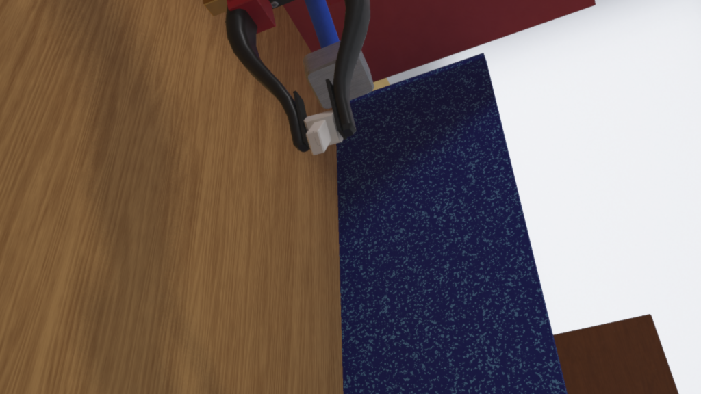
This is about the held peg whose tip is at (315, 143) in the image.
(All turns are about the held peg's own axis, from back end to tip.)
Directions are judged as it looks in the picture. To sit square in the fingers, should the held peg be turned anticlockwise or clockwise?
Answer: Anticlockwise
